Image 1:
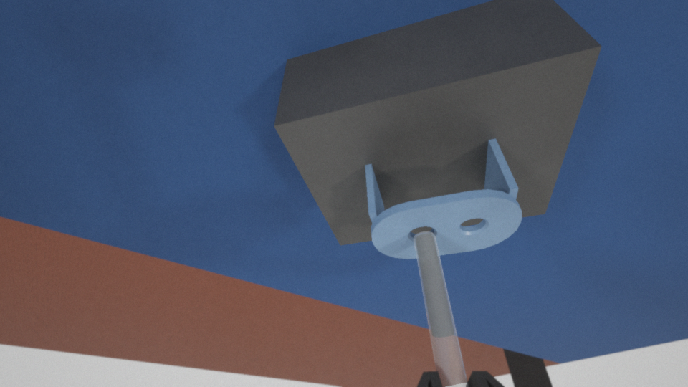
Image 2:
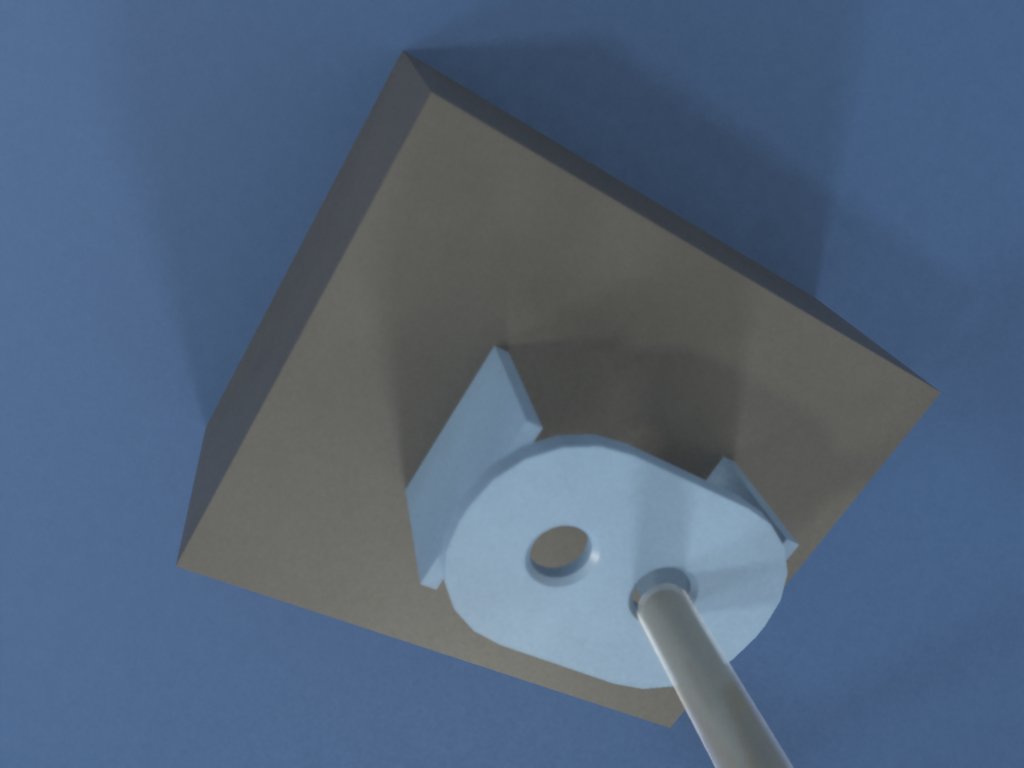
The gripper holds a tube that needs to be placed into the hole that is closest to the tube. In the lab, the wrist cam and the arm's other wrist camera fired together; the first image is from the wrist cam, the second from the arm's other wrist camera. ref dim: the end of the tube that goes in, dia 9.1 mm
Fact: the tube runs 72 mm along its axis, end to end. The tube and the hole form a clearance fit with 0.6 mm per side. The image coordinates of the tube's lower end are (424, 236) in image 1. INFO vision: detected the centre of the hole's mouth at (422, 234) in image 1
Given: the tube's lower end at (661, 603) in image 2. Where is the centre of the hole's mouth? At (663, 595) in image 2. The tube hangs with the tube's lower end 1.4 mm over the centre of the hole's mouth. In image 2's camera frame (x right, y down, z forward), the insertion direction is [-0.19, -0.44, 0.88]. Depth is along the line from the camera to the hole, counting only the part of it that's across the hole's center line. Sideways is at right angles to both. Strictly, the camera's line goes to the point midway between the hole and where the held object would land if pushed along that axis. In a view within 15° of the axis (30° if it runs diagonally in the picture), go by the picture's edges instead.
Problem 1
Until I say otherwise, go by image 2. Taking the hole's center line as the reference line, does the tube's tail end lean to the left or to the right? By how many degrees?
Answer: right, 1.7°
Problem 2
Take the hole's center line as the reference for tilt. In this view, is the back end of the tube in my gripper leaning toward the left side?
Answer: No
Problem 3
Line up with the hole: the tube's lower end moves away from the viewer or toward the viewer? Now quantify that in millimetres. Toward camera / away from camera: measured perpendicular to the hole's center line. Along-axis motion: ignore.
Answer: 0 mm
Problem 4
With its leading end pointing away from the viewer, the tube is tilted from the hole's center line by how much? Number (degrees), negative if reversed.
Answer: 1.3
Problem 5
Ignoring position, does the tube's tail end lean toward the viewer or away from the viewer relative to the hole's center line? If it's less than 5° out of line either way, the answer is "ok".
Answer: ok
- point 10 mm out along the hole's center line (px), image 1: (426, 255)
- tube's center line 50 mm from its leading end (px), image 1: (449, 365)
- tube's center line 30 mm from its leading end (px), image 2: (736, 736)
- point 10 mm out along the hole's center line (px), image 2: (684, 635)
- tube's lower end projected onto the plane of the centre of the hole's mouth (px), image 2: (658, 598)
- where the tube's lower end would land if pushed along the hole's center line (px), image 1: (423, 233)
